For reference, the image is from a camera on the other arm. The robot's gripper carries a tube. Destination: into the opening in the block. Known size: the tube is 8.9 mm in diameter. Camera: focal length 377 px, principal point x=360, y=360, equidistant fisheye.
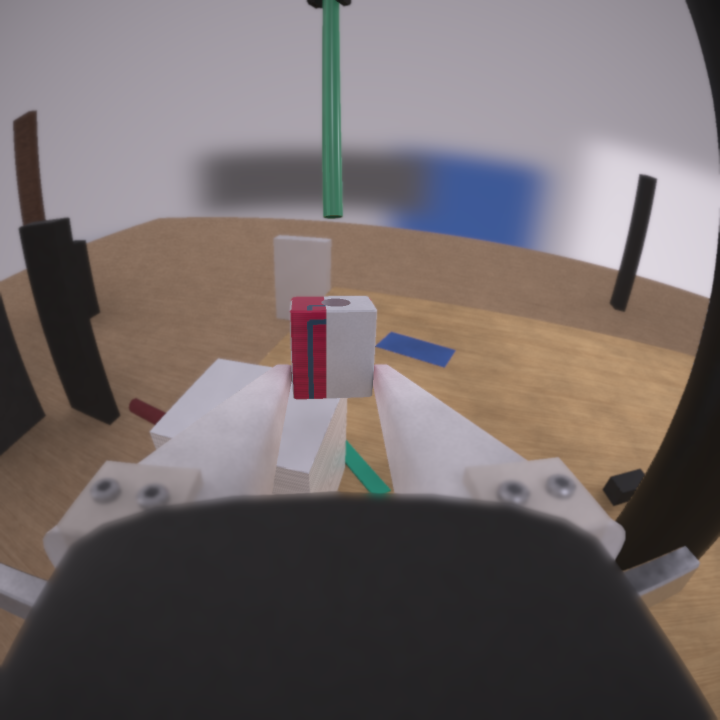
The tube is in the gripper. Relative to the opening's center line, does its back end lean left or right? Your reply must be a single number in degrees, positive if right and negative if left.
-3

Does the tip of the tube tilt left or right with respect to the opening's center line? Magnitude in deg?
3° right

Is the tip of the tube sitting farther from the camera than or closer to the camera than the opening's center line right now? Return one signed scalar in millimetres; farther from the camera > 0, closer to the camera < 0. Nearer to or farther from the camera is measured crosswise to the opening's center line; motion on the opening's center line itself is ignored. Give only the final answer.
+47.0

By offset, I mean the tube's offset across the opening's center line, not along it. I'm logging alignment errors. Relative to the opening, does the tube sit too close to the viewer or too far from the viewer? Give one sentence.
It sits too far from the viewer.

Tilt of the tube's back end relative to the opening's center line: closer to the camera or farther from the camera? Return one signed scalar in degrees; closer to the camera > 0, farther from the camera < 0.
-14

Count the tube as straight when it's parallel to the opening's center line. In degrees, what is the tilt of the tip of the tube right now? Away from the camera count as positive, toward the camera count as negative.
-14°
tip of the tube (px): x=333, y=217
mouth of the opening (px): x=336, y=302
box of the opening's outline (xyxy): [321, 298, 350, 306]
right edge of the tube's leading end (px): x=343, y=216
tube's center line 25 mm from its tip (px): x=332, y=164
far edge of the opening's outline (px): x=336, y=298
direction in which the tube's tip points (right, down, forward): [0.03, 0.98, 0.18]
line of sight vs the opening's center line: 74°
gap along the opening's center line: 26.2 mm
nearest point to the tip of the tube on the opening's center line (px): x=337, y=224
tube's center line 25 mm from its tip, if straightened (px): x=334, y=161
